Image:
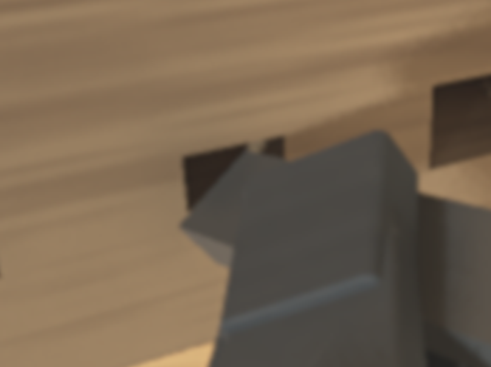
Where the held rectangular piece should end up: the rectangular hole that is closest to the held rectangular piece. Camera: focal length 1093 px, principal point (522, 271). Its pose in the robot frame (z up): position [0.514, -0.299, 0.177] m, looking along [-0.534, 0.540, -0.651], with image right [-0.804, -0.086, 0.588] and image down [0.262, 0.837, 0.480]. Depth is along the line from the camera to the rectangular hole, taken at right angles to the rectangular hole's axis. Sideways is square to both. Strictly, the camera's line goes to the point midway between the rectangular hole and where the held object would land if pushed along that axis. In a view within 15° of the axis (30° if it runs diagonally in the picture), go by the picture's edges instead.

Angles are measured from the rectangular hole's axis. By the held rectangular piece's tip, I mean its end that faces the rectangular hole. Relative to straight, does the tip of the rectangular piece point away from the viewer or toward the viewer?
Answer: away

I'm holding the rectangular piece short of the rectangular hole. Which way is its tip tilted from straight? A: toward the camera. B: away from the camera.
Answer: B

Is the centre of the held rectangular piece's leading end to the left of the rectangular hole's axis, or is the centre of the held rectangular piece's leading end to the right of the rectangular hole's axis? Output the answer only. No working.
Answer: Left

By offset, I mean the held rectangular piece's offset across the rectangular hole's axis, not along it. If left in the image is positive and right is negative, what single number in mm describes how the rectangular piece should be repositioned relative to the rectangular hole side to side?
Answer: -4.1 mm

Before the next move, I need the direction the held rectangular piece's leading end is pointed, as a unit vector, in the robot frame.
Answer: [0.10, 0.28, -0.95]

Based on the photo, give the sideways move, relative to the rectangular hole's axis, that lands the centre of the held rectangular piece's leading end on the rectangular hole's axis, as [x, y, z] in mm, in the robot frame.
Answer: [-2.4, -3.8, 0.0]

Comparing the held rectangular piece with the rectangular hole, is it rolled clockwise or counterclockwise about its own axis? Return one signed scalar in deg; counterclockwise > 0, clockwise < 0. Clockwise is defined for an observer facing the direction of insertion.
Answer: +33.0

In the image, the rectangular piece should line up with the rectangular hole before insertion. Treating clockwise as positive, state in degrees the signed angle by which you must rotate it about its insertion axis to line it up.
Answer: +33.0°

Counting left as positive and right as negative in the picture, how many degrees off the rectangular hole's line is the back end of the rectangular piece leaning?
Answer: -13.9°

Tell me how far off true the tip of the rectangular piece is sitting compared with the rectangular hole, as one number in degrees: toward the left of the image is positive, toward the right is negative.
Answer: 13.9°

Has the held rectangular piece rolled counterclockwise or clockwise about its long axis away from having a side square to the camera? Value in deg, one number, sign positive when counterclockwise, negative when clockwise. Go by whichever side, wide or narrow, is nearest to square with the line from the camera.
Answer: -25.3

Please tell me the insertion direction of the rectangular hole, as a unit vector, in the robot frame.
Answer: [0.00, 0.00, -1.00]

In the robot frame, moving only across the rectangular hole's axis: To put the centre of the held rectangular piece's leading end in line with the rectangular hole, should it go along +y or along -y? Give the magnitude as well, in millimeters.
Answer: -y, 3.8 mm

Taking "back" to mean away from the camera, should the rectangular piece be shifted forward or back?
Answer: forward

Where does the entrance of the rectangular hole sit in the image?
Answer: (236, 172)

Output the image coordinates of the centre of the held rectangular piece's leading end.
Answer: (229, 206)

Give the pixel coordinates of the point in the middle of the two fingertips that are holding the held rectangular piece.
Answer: (375, 227)

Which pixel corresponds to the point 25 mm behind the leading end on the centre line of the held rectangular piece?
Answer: (320, 235)

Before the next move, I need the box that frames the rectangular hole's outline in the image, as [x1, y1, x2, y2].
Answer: [181, 134, 286, 211]

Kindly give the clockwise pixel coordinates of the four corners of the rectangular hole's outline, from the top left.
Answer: (181, 156), (284, 134), (286, 187), (186, 211)

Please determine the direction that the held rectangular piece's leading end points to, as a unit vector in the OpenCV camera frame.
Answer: [-0.67, -0.20, 0.72]

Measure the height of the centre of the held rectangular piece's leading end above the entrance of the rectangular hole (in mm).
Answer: 2.5 mm

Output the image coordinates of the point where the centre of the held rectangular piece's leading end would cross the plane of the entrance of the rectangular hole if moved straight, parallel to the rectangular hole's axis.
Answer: (222, 198)
